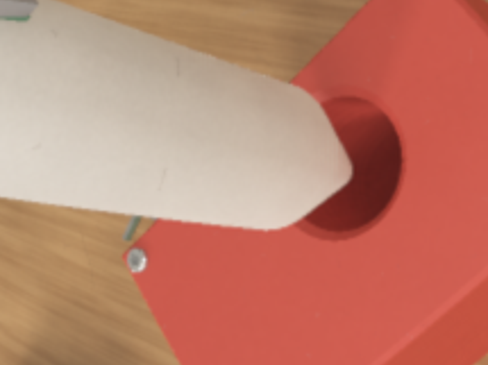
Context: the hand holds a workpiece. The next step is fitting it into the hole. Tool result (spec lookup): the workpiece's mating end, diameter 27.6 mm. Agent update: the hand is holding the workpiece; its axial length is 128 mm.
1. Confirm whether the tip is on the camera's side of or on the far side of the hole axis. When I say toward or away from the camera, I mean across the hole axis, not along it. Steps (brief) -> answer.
Tip at [337, 170], hole at [335, 162]
Gap along the axis ≈ 1.7 mm
Pushed straight in, it lands at [341, 171]
Its miss has a component of 7.5 px towards the camera
Scale that way ≈ 4.05 px/mm
Offset = 7.5 / 4.05 = 1.9 mm
Answer: Camera's side

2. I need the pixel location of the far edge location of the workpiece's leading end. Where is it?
[323, 167]

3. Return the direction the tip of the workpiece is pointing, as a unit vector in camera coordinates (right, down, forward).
[0.52, 0.22, 0.83]

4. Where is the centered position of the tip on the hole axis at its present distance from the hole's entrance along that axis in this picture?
[331, 161]
